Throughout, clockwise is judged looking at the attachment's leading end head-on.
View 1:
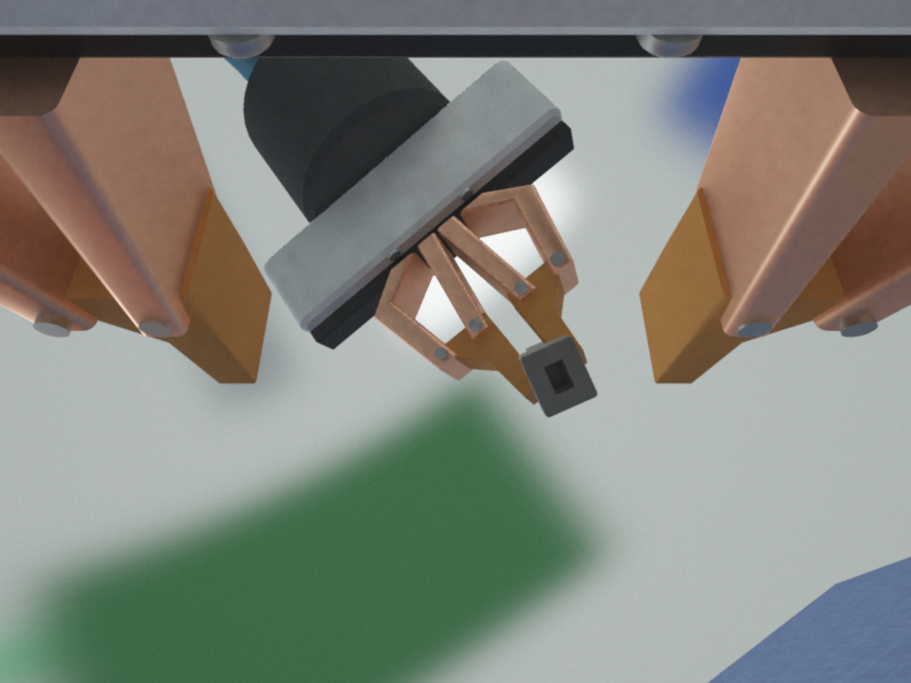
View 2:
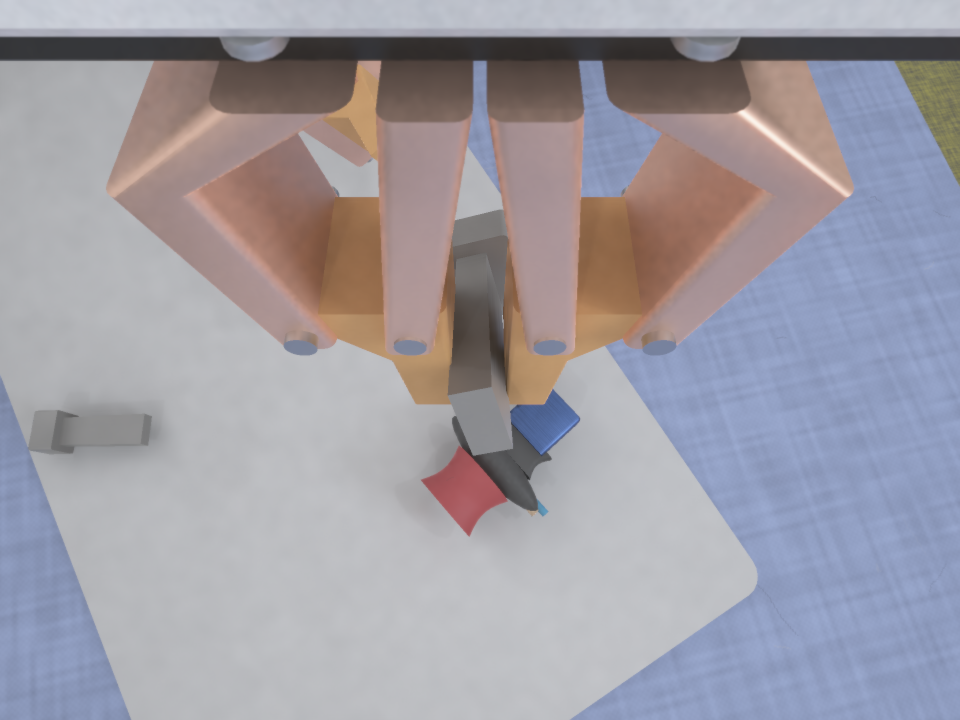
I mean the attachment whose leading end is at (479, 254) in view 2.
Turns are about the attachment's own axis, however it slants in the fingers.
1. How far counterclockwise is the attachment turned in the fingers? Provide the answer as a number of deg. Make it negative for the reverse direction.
-14.7

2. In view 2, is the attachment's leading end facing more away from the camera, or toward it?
Away
